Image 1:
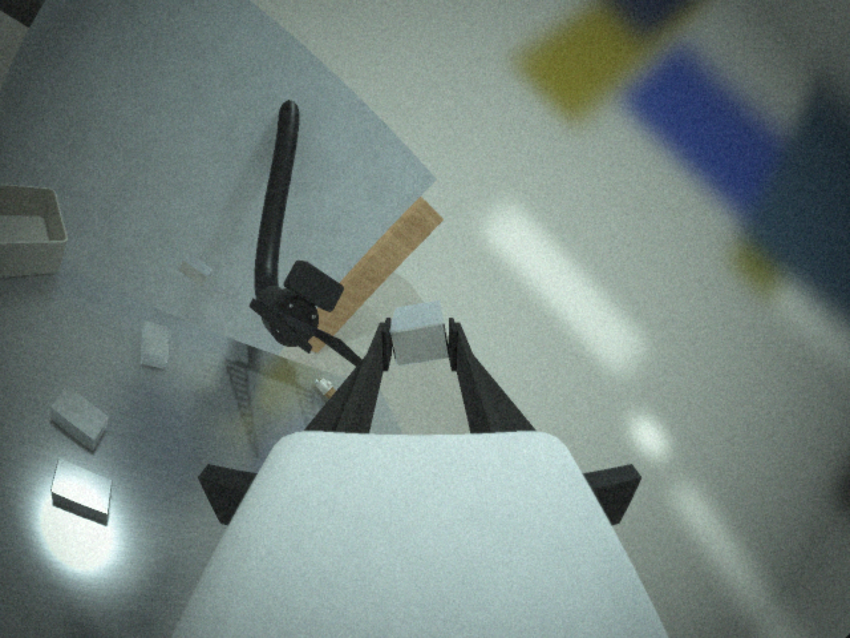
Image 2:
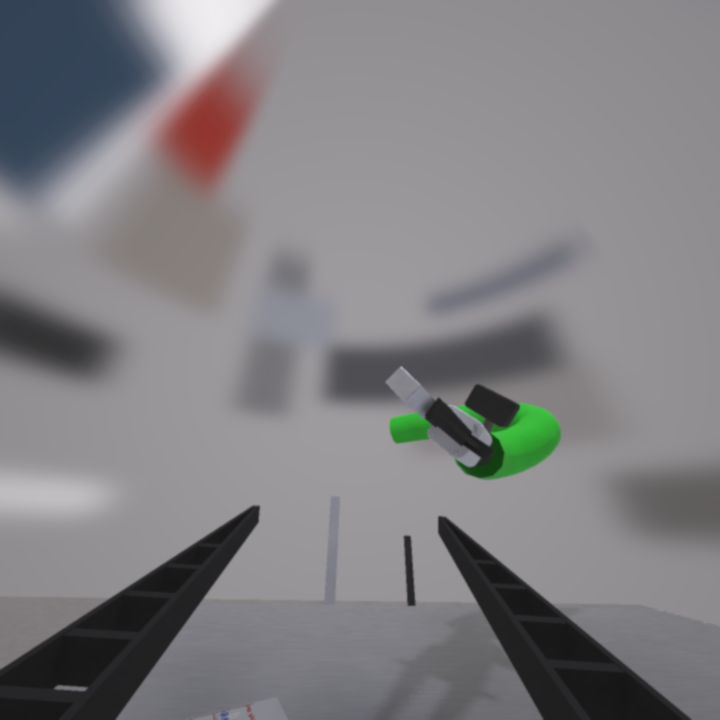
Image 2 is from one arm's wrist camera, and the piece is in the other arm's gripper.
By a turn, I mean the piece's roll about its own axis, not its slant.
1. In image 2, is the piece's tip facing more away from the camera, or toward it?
Toward
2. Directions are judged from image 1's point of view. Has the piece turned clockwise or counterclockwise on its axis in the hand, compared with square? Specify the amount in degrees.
10 deg counterclockwise
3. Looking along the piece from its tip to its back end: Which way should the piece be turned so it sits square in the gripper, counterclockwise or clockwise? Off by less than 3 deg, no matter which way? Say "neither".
Counterclockwise
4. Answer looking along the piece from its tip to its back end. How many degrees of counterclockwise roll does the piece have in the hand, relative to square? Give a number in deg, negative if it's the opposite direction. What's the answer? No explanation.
-10
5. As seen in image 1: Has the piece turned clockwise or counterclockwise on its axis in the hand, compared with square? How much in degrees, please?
10 deg counterclockwise
